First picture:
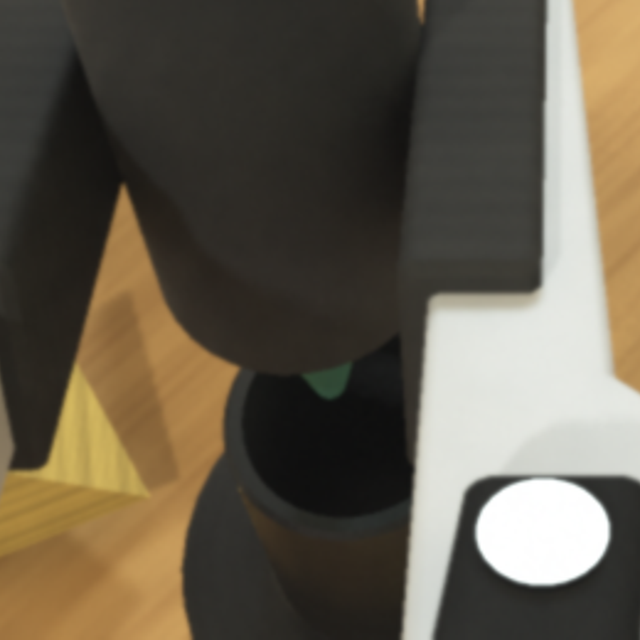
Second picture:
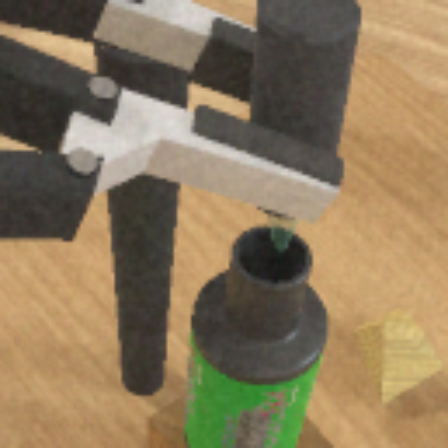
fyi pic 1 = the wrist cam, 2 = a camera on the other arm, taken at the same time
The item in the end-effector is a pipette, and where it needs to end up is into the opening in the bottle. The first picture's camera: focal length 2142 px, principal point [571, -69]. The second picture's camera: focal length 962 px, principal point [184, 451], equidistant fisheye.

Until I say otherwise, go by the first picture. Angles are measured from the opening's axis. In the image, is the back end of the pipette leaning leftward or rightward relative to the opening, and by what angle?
Rightward, 2°
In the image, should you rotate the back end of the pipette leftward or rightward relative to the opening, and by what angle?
Leftward, 2°
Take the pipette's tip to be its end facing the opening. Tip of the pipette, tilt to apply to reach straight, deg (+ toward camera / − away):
3°
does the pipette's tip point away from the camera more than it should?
yes
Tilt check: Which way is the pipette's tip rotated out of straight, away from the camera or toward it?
The tip is rotated 3° away from the camera.
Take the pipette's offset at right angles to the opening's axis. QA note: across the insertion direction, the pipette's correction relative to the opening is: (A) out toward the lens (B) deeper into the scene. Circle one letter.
A
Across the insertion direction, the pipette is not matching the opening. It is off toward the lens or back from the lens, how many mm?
Back from the lens, 2 mm.
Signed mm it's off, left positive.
1 mm
